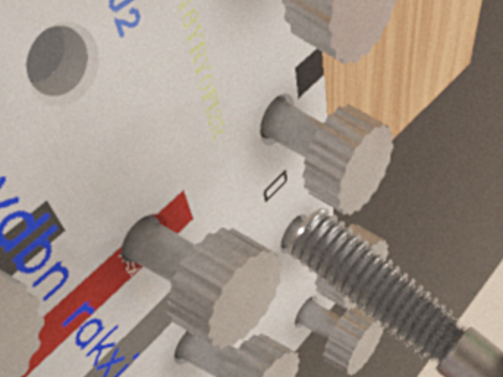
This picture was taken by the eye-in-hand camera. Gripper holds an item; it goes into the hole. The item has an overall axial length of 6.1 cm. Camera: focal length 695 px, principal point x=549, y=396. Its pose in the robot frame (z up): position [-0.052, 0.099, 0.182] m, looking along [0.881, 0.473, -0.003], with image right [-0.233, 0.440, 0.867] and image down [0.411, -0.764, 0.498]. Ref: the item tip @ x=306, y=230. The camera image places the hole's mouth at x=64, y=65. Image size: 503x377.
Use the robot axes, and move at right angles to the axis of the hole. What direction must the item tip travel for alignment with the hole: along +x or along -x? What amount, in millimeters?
-x, 4.6 mm
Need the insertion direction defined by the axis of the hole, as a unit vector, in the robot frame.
[0.00, 0.00, -1.00]
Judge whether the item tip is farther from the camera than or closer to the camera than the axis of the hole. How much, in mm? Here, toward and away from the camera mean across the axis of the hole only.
Farther, 3.2 mm
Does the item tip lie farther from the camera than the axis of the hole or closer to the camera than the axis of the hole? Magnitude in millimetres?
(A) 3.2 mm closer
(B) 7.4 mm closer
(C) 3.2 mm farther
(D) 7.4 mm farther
C
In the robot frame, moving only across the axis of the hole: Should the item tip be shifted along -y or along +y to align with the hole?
+y
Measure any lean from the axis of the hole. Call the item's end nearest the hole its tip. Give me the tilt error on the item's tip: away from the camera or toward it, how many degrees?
Toward the camera, 7.1°
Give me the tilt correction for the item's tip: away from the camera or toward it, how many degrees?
Away from the camera, 7.1°
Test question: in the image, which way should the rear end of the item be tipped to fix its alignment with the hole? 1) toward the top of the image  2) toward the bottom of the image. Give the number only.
1
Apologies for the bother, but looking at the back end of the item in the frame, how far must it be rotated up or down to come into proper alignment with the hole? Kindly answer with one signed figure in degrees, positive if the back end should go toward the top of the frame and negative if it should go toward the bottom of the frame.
+9.3°
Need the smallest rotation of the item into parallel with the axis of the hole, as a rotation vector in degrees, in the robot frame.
[-4, -11, 0]
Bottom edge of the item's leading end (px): x=288, y=253
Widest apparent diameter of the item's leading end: 59 px
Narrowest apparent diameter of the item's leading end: 17 px
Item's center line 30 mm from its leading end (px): x=452, y=347
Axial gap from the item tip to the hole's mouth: 44.6 mm
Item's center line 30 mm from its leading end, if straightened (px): x=467, y=322
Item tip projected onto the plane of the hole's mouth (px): x=67, y=93
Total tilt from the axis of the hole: 11.7°
